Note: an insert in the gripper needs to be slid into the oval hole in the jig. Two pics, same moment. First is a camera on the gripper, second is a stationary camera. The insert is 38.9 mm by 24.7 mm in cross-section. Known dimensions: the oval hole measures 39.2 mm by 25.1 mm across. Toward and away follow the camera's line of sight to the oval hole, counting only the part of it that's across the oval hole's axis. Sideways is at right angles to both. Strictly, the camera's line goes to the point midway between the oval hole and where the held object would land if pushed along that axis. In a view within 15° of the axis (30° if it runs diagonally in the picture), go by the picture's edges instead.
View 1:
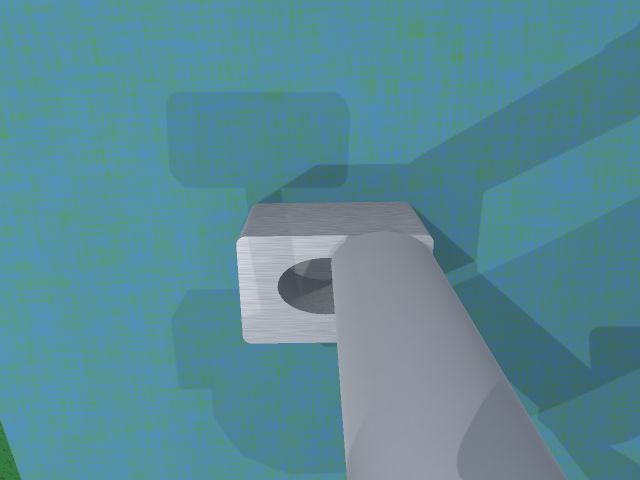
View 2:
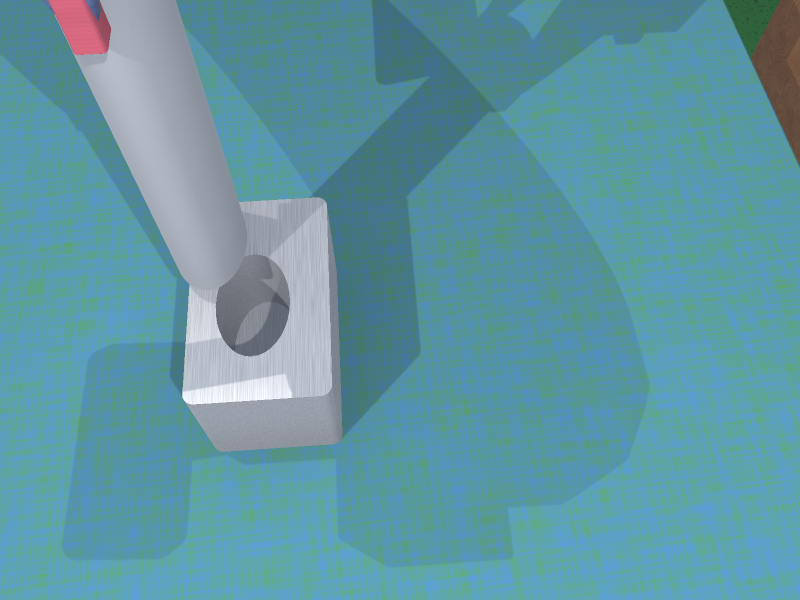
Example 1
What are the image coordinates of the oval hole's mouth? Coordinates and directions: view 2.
[252, 303]
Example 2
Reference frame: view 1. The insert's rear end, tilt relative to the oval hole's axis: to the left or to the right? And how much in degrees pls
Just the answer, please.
0 degrees
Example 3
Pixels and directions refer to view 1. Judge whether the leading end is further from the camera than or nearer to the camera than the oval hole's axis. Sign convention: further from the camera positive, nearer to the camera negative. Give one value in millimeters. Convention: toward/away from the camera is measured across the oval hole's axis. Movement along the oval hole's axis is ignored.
-10
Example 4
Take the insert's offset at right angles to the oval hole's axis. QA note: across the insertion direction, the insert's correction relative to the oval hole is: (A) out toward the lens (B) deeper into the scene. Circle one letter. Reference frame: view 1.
B
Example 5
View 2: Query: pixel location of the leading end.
[210, 240]
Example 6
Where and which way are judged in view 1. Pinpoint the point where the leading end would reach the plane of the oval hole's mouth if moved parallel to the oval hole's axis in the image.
[379, 254]
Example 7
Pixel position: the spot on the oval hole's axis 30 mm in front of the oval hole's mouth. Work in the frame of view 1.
[327, 323]
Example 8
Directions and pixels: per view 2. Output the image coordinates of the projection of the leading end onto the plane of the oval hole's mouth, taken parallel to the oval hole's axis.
[215, 252]
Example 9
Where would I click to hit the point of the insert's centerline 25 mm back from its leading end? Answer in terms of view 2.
[193, 197]
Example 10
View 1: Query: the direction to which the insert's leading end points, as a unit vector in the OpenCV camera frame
[-0.01, -0.34, 0.94]
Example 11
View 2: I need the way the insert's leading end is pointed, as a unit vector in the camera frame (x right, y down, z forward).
[0.01, 0.48, 0.88]
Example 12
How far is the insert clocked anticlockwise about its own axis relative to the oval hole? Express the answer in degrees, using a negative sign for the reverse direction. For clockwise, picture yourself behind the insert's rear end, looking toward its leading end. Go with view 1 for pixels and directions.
0
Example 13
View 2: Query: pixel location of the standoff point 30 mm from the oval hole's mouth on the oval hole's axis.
[236, 257]
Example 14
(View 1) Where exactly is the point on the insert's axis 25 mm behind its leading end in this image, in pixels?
[391, 290]
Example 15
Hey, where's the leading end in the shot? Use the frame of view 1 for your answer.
[382, 262]
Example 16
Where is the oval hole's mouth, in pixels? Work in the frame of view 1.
[325, 286]
